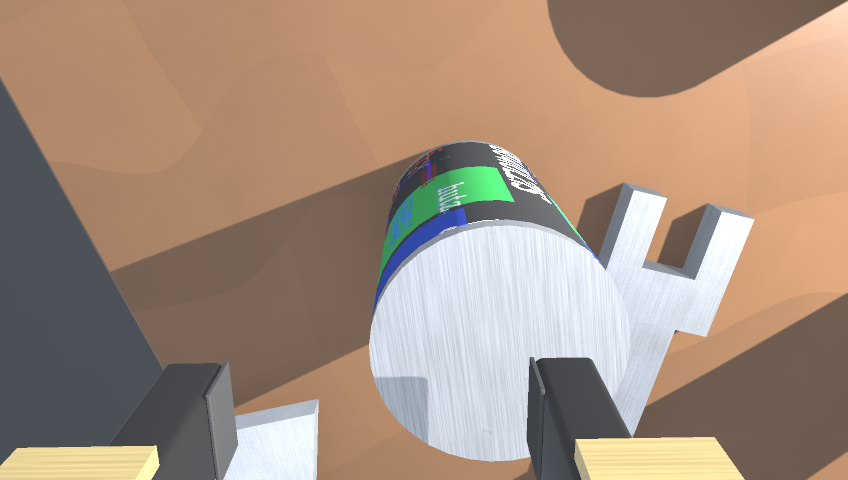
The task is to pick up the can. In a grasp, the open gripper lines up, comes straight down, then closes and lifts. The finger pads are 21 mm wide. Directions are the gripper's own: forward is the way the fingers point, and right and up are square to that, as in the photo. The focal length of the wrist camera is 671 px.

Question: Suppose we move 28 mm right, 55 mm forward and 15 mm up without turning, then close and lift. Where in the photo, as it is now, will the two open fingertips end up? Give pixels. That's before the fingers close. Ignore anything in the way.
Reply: (371, 256) and (595, 253)

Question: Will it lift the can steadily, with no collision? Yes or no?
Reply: No
